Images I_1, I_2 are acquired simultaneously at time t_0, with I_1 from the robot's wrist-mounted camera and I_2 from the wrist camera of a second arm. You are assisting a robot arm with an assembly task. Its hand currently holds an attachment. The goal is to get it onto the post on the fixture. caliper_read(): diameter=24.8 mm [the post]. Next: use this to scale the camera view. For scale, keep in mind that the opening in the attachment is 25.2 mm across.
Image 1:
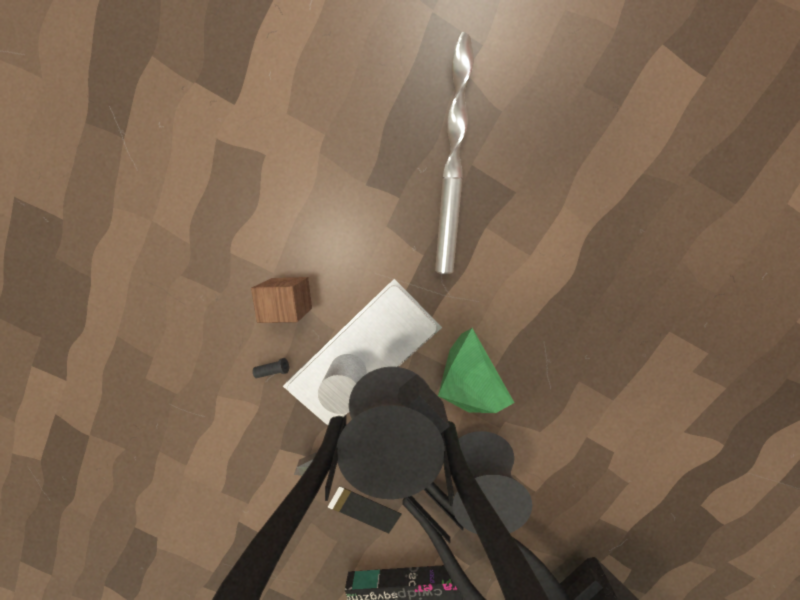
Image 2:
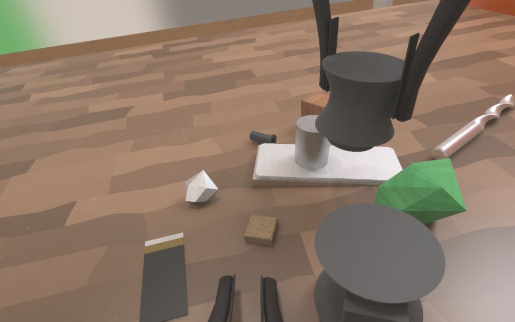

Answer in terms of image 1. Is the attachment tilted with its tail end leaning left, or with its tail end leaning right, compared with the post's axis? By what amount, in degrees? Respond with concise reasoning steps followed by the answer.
Leading end at (391, 397)
30 mm back along its center line: (391, 430)
If it were straight, that would be at (389, 430)
The difference has a component of 1.3 px right
At about 2.07 px/mm, that's 1.3 / 2.07 = 0.6 mm
Its tail end leans asin(0.6 / 30) = 1° that way, so its leading end points left
=> 1 degree right
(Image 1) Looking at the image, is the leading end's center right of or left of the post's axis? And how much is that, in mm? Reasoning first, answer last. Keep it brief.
Leading end at (391, 397), post at (339, 394)
Gap along the axis ≈ 2.0 mm
Pushed straight on, it lands at (391, 395)
Its miss has a component of 51.8 px right
Scale that way ≈ 1.73 px/mm
Offset = 51.8 / 1.73 = 29.9 mm
=> 29.9 mm right
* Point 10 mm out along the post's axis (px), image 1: (335, 404)
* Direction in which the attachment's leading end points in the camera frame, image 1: [-0.01, -0.23, 0.97]
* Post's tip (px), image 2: (314, 123)
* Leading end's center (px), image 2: (351, 138)
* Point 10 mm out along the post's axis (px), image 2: (315, 110)
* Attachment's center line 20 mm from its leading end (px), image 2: (356, 109)
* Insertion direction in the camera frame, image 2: [0.03, 0.81, 0.59]
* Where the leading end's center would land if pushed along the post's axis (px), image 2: (350, 141)
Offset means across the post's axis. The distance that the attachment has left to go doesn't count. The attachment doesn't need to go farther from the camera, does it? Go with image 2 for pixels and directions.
Yes, it does.
